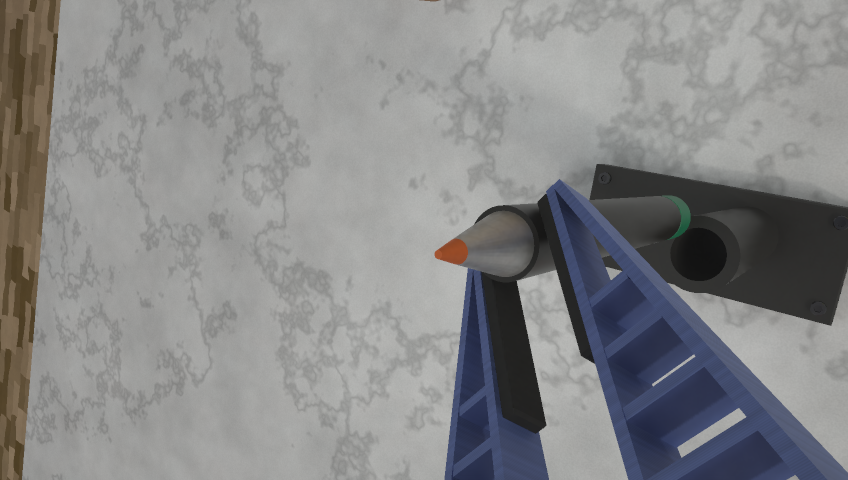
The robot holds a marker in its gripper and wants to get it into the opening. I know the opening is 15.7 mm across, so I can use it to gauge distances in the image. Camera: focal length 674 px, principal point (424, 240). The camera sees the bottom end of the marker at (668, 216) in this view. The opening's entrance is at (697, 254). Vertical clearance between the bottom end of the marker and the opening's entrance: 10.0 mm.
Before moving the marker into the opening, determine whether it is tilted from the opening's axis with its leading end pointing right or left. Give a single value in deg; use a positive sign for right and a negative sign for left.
0

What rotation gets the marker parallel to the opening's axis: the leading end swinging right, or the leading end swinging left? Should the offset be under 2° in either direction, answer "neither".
neither

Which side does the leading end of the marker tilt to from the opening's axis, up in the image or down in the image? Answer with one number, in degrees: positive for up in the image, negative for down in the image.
0

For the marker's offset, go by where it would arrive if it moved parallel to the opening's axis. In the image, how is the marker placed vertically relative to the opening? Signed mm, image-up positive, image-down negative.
+11.2 mm

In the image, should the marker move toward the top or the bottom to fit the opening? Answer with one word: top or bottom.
bottom

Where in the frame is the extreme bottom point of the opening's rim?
(696, 281)

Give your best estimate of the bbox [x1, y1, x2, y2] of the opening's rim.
[670, 227, 726, 280]

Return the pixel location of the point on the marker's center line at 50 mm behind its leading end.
(611, 226)

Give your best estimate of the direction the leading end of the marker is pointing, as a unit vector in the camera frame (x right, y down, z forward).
[0.56, -0.07, 0.83]

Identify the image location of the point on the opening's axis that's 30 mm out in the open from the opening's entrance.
(671, 265)

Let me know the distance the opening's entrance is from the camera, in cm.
21.2 cm

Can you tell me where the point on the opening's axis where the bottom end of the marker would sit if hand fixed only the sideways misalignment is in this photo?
(689, 257)

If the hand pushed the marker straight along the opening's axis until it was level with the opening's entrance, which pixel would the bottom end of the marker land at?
(677, 215)

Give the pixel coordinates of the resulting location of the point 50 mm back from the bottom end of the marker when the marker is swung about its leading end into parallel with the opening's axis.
(609, 226)
